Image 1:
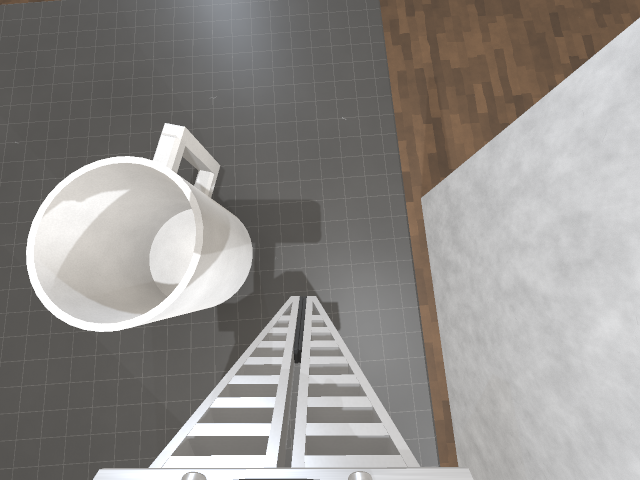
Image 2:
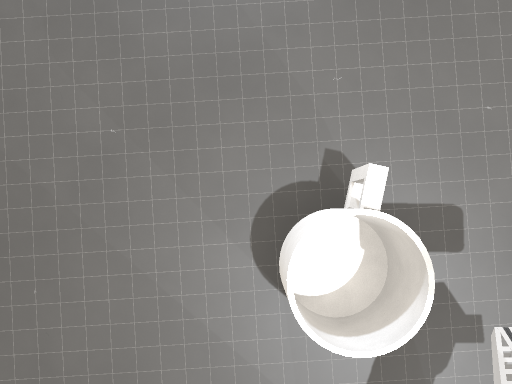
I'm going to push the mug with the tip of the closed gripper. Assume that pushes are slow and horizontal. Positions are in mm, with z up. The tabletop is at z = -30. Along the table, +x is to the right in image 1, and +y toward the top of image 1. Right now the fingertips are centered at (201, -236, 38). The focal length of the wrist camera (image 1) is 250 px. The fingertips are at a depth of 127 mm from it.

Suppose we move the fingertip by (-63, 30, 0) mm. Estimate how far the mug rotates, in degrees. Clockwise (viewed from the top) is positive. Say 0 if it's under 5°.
0

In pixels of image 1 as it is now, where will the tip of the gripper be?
(185, 244)
